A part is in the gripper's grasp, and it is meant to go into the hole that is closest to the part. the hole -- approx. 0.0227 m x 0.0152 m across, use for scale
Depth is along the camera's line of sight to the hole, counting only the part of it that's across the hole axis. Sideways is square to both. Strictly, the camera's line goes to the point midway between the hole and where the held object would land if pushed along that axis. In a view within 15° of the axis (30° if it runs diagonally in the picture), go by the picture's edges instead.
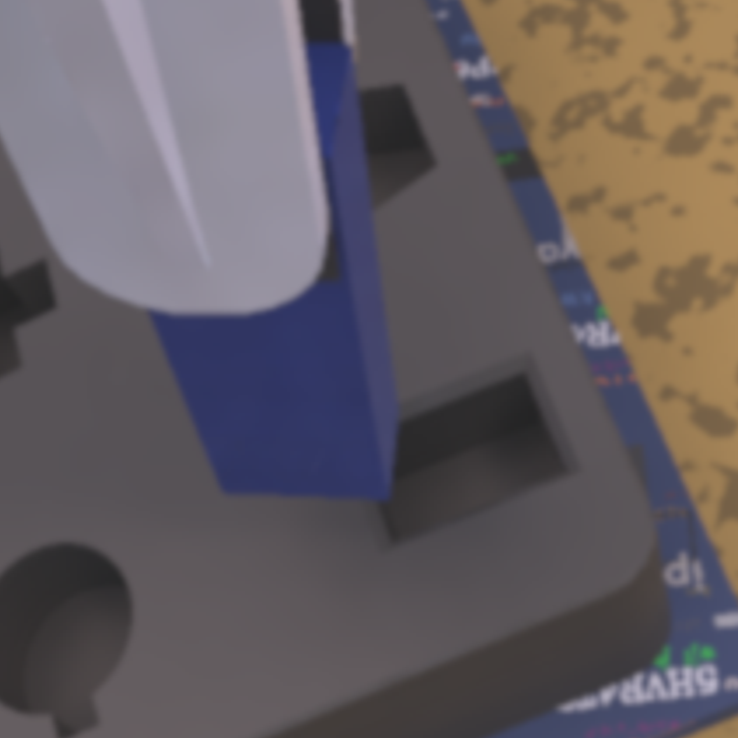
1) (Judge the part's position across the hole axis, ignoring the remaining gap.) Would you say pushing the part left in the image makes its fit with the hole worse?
Yes
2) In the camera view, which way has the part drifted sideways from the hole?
To the left
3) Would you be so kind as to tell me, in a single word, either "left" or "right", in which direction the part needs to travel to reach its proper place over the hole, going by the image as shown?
right
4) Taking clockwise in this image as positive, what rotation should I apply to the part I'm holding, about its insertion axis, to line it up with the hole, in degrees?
-23.9°
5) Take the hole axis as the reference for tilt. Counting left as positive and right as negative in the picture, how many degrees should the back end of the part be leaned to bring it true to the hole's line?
7.5°
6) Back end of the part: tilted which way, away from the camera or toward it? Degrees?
Toward the camera, 4.7°
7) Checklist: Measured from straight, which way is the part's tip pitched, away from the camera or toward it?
The tip is pitched 4.7° away from the camera.
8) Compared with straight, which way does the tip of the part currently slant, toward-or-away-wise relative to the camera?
Away from the camera
